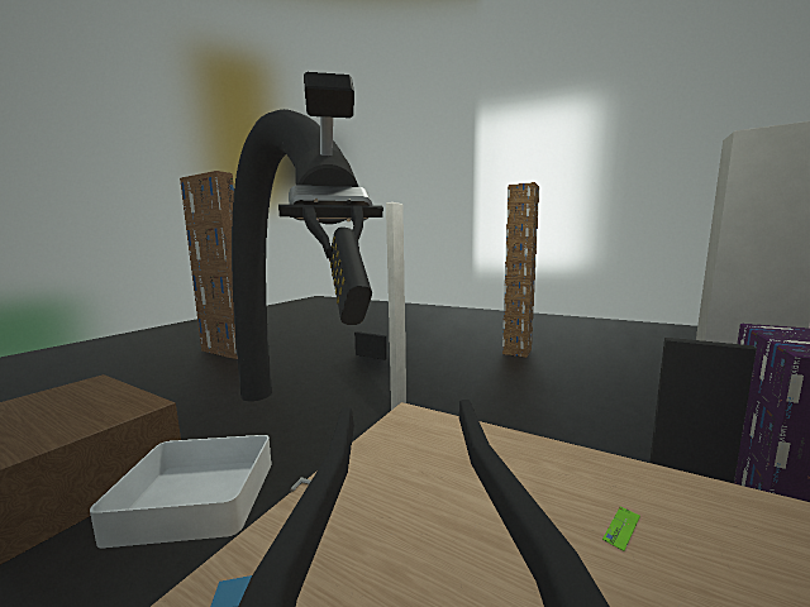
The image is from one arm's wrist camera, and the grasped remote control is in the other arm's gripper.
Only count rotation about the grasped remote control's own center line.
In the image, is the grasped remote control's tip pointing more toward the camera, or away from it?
Toward
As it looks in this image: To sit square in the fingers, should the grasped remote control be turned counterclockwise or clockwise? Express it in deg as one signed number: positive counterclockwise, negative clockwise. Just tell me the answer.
11
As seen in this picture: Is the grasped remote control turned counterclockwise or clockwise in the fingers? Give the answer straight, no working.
Clockwise
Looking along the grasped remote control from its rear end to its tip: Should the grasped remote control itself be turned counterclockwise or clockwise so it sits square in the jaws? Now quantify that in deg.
11° clockwise
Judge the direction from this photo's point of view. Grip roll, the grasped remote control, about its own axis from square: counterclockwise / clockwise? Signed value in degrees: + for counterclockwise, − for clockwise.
-11
